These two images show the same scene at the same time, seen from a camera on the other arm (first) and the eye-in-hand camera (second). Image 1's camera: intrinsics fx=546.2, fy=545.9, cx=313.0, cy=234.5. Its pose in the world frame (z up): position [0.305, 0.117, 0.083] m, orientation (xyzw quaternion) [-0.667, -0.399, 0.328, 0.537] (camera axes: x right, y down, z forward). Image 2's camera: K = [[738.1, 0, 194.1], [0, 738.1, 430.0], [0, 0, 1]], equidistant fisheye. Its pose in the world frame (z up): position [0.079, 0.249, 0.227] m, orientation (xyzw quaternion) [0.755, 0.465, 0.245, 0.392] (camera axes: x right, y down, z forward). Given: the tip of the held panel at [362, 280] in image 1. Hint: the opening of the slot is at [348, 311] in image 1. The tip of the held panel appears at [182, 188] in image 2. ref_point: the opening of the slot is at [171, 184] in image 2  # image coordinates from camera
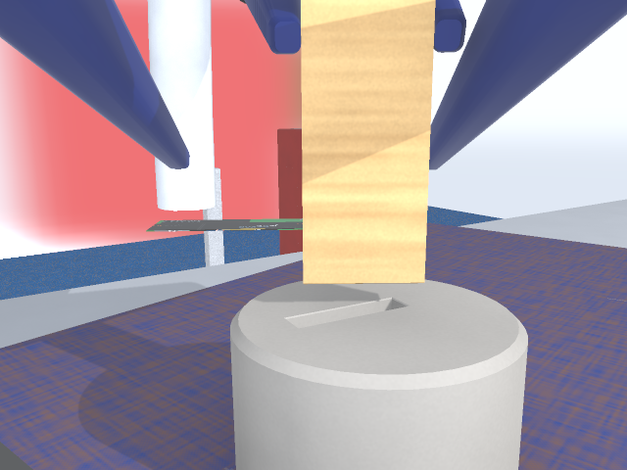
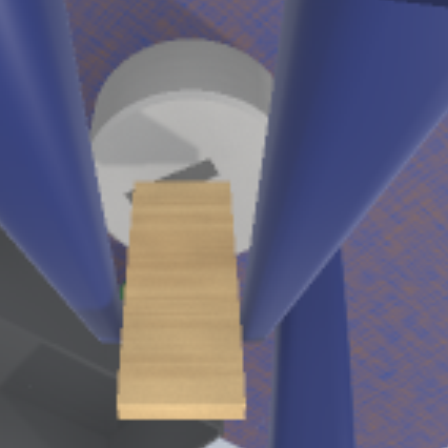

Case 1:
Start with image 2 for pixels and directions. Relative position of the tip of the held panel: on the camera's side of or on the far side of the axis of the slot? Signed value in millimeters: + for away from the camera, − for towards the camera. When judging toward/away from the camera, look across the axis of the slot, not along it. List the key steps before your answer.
Image 2: tip at [182, 188], slot at [171, 184]
Image 1: tip at [362, 280], slot at [348, 311]
Let g be the gap along the axis, d the offset away from image 2's camera, and s the offset to the right in image 2
s ≈ 3.5 mm
In image 2 it looks 1.1 mm out along the axis: 0.59 g + 0.81 d - 0.01 s = 1.1
In image 1 it looks 7.5 mm out along the axis: 0.94 g - 0.34 d + 0.02 s = 7.5
Solving: g = 6.7 mm, d = -3.4 mm
So: -3.4
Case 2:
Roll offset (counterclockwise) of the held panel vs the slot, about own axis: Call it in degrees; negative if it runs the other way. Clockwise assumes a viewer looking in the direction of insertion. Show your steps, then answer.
Across its tip, its midline runs from [134, 189] to [229, 188]
Matched to the slot, that would run from [140, 206] to [225, 171]
So it's rolled about 27° clockwise
So: -27
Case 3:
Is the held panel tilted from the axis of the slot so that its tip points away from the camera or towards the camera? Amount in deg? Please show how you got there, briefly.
If it were straight, the held panel would be seen about 36° from end-on
It's seen about 36° from end-on
Its back end leans 36 - 36 = 0°
So: 0°
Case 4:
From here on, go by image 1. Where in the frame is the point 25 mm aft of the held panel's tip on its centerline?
[364, 177]
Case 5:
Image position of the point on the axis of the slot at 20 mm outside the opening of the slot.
[349, 229]
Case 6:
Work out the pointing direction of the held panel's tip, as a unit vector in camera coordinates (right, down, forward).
[0.00, 0.98, 0.20]
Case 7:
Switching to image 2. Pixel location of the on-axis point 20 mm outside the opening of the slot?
[169, 224]
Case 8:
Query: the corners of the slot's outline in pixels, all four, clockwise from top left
[123, 194], [209, 158], [219, 175], [134, 209]
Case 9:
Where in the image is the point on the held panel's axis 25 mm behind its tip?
[181, 241]
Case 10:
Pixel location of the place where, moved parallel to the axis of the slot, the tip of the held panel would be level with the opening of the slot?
[182, 176]
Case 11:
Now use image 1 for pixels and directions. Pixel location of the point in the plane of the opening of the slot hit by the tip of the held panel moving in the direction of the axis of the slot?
[362, 306]
